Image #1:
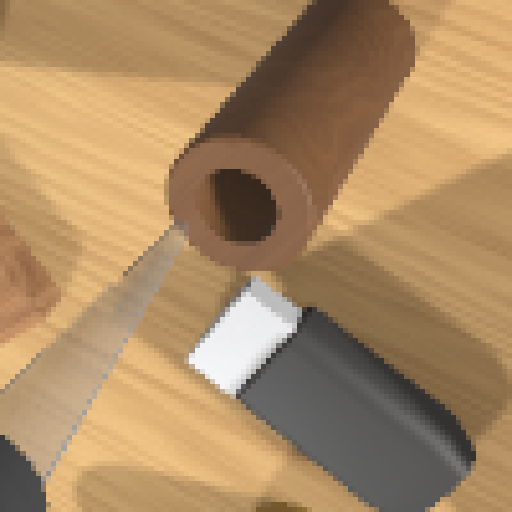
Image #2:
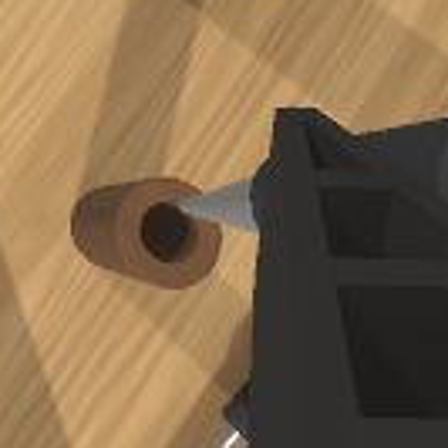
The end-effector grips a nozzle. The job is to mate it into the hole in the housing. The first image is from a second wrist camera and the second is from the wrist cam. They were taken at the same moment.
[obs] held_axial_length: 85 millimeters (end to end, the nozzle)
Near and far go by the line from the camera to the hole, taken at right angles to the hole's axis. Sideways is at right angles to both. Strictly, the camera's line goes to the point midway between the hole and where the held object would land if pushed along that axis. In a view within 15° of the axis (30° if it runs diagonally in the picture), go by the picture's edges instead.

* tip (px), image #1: [182, 227]
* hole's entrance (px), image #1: [236, 206]
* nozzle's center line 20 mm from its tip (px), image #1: [114, 315]
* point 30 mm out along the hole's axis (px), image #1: [140, 339]
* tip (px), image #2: [184, 206]
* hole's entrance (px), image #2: [169, 232]
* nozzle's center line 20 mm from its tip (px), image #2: [223, 205]
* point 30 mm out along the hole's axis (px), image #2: [225, 237]
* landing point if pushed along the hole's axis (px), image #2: [173, 207]
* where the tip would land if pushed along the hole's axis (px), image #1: [202, 202]
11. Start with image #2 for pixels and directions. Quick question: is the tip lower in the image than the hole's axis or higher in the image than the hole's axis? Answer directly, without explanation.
higher
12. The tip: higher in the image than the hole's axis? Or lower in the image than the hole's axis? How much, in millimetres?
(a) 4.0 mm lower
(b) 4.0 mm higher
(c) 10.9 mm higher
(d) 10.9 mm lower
b
